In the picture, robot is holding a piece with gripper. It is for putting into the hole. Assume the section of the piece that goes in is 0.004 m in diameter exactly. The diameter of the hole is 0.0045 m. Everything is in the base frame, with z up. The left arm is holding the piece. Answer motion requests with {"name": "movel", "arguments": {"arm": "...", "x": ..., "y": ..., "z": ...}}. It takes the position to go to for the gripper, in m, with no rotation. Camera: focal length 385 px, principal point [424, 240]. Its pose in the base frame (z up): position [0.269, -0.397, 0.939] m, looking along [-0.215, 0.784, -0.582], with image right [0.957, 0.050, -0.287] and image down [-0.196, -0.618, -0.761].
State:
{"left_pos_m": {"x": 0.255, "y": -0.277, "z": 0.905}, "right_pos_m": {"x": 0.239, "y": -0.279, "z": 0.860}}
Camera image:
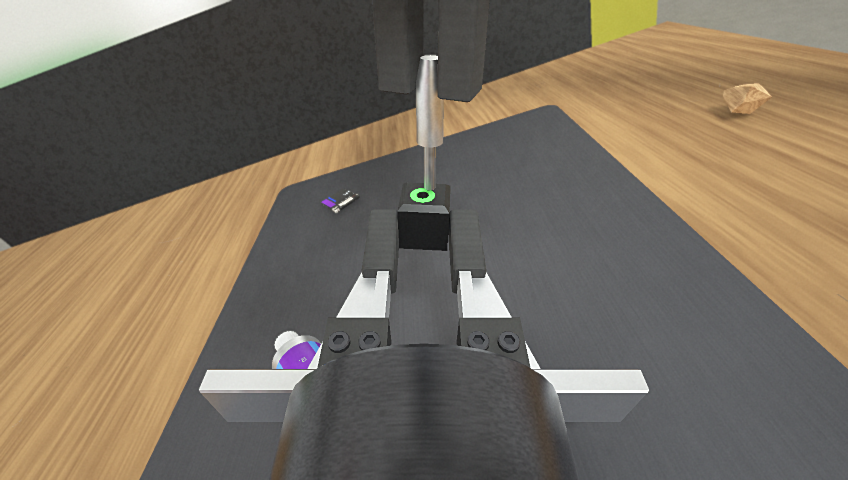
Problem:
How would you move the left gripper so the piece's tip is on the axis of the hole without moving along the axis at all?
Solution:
{"name": "movel", "arguments": {"arm": "left", "x": 0.253, "y": -0.279, "z": 0.906}}

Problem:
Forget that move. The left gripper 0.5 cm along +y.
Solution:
{"name": "movel", "arguments": {"arm": "left", "x": 0.255, "y": -0.272, "z": 0.905}}
